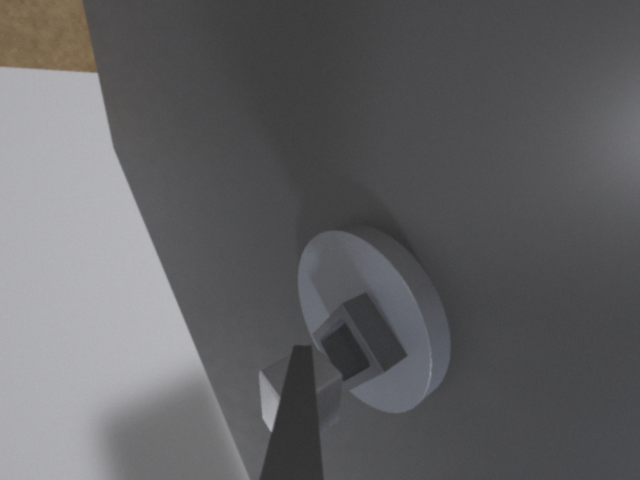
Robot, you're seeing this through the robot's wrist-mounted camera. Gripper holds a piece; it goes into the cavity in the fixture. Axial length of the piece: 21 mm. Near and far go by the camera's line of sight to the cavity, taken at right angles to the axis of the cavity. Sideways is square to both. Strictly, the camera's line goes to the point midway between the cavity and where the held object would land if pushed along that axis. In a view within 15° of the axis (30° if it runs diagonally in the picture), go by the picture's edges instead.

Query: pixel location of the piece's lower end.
(326, 380)
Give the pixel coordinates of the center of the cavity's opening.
(342, 351)
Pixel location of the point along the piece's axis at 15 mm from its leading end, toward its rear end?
(288, 404)
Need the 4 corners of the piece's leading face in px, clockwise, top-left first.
(313, 344), (342, 373), (339, 417), (312, 386)
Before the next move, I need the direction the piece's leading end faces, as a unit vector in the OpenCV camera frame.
[0.79, -0.25, 0.56]
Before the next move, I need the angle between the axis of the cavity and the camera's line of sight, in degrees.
60
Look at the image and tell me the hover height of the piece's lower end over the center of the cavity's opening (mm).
14
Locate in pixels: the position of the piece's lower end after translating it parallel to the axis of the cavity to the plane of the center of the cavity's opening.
(355, 361)
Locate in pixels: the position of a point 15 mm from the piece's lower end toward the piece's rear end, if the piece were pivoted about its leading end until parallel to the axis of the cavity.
(288, 404)
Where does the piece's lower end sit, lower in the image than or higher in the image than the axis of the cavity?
lower
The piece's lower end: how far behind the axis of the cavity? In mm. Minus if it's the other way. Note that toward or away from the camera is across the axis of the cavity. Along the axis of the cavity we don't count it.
-4
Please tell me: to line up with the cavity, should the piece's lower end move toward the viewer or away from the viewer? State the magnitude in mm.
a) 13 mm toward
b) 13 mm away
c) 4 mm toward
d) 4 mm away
d
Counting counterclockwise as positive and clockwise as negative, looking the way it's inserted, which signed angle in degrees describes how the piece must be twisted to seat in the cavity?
-32°
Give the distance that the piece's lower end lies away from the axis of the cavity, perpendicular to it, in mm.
7
